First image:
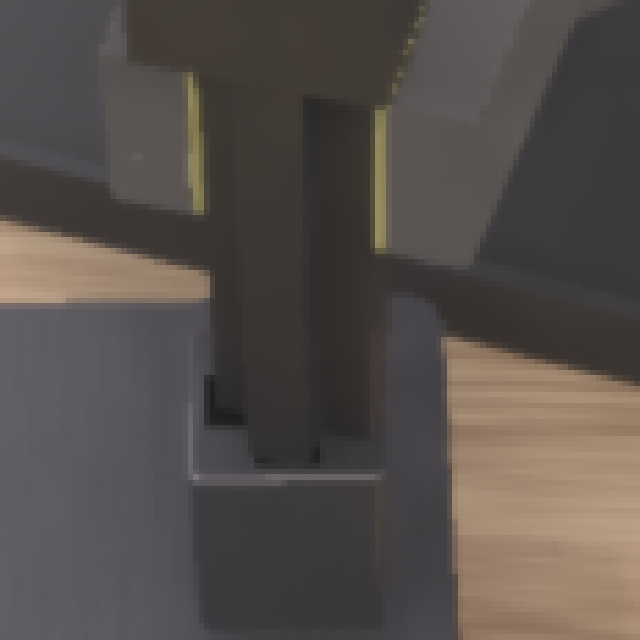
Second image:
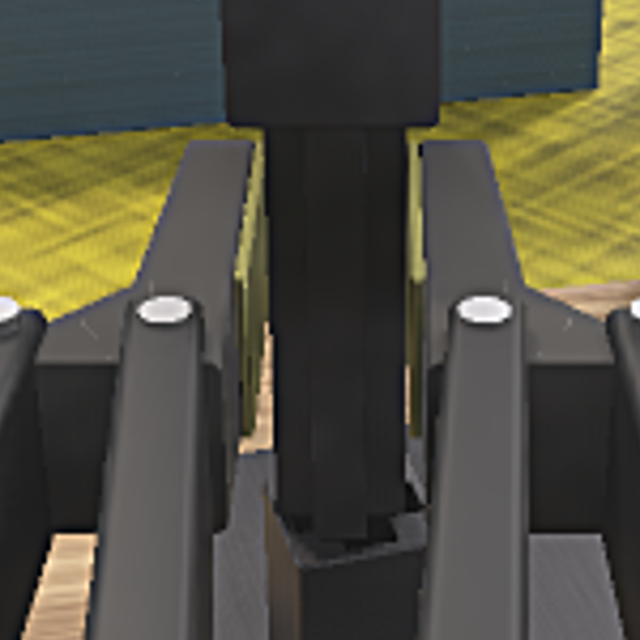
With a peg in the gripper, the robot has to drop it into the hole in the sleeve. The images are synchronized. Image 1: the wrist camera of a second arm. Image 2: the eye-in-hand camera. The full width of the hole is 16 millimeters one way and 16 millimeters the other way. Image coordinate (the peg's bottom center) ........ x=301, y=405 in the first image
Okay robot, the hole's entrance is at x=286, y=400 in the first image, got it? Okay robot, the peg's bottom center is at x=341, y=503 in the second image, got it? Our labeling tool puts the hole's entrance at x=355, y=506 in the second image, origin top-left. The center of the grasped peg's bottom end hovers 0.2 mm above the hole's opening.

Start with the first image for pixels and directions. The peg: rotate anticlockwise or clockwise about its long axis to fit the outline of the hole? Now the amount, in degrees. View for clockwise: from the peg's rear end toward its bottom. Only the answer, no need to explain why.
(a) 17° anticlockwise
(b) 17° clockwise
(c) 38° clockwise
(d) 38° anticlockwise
a

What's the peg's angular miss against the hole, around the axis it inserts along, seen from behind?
17 degrees clockwise

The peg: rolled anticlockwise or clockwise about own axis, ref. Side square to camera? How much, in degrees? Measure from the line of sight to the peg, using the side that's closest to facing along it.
17° clockwise

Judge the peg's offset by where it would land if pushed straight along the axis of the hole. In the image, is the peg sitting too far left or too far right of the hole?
Right

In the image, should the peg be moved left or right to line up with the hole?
Left

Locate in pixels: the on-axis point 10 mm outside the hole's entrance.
x=284, y=335

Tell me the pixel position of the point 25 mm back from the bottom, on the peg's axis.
x=297, y=236

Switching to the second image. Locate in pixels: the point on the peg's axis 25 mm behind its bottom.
x=339, y=327

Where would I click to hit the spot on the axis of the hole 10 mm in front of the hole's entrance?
x=354, y=438

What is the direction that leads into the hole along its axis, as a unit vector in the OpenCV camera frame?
[0.00, 0.89, 0.46]

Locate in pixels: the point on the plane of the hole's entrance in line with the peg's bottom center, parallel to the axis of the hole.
x=341, y=504

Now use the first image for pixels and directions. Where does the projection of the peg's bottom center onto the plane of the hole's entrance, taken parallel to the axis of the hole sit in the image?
x=301, y=406

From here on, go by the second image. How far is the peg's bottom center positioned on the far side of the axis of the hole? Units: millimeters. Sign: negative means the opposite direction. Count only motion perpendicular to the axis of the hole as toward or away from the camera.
0
